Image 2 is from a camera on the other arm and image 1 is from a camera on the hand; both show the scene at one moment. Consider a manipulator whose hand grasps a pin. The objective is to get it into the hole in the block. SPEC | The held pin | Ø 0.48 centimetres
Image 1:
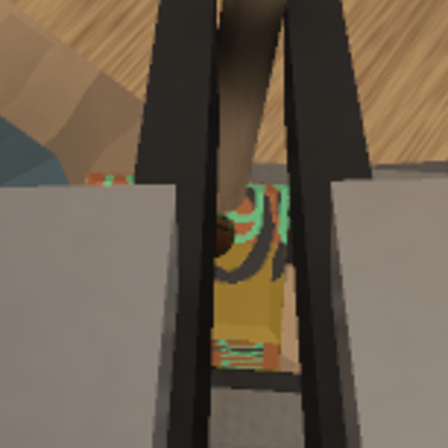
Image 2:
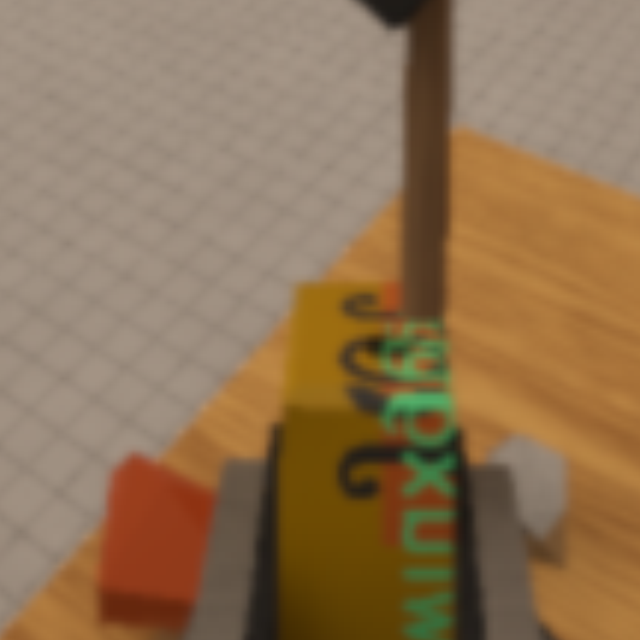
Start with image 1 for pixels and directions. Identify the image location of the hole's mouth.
(210, 234)
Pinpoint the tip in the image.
(222, 189)
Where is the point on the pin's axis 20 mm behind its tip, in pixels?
(234, 117)
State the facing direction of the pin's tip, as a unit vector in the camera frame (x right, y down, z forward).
[-0.09, 0.47, 0.88]
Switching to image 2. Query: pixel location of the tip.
(422, 308)
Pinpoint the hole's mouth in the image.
(388, 346)
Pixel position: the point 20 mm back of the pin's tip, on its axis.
(427, 111)
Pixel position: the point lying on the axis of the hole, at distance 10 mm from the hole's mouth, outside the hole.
(388, 244)
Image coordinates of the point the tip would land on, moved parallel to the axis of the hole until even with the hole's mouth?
(422, 353)
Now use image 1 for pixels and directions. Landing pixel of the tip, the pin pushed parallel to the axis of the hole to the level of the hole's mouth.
(223, 202)
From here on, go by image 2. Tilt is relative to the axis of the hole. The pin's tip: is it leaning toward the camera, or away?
away
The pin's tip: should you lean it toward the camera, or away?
toward
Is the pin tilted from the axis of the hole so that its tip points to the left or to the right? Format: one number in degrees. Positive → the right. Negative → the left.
-1
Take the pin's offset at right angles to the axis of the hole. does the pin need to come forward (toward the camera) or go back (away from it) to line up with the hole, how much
back, 1 mm
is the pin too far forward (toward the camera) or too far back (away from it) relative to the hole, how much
too far forward, 1 mm
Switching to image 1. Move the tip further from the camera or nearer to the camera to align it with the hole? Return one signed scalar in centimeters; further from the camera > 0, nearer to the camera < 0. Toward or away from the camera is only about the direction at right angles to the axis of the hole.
-0.3
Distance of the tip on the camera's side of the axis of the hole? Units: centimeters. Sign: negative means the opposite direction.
-0.3
